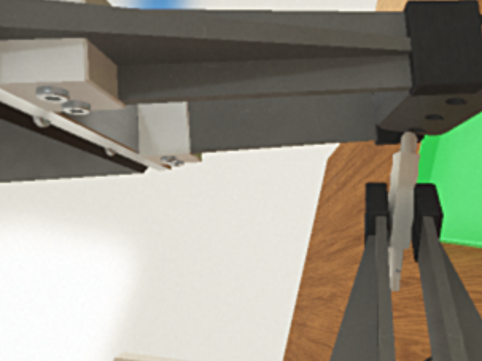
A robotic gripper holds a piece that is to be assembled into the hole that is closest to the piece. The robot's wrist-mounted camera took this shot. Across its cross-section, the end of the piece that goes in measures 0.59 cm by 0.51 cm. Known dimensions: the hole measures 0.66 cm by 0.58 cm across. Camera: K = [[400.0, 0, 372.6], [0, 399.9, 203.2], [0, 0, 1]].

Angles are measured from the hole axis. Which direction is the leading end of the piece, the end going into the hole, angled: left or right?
right
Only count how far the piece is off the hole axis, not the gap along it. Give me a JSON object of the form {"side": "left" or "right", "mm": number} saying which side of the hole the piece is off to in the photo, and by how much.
{"side": "left", "mm": 2.6}
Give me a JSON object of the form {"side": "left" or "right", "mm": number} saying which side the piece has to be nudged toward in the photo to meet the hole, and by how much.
{"side": "right", "mm": 2.6}
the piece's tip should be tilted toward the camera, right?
no
